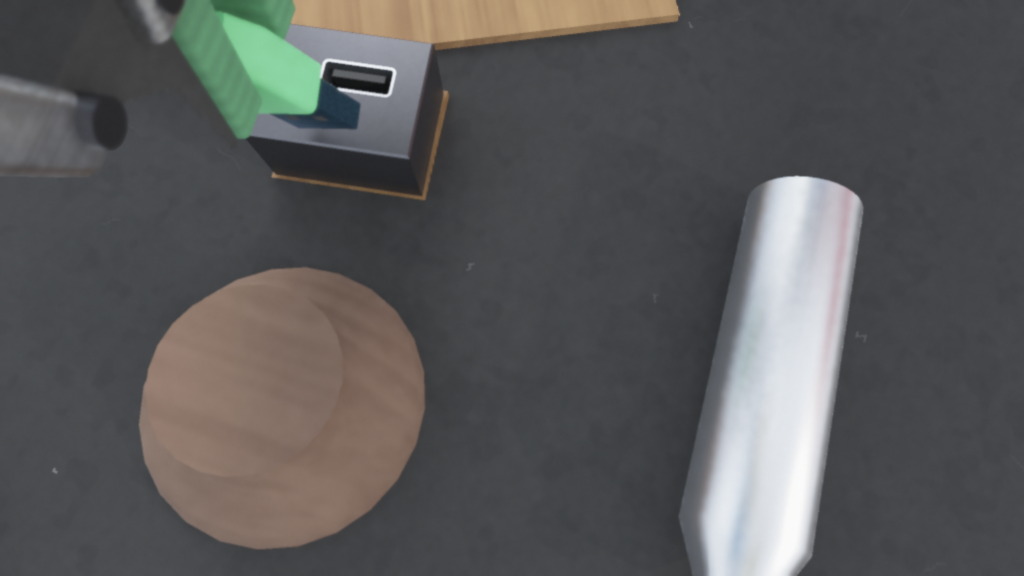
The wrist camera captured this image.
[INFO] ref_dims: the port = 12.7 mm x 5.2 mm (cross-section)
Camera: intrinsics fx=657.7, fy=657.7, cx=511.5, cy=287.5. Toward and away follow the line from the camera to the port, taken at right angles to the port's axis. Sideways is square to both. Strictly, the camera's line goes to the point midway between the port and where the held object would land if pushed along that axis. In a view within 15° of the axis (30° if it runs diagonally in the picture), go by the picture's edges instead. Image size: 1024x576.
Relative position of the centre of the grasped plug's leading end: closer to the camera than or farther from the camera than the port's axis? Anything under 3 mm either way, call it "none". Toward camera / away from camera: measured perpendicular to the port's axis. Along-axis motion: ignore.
Closer

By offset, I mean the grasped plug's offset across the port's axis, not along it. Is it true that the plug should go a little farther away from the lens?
Yes

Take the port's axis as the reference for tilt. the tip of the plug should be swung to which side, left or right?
left

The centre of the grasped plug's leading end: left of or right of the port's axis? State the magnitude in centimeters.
0.71 cm left

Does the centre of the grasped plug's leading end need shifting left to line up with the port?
No
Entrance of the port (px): [357, 78]
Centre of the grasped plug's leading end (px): [329, 116]
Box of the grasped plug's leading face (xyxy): [298, 103, 361, 129]
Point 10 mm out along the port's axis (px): [343, 44]
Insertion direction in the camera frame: [0.00, 0.25, 0.97]
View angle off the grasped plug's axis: 39.9°
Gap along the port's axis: 0.52 cm
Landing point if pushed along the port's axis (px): [337, 130]
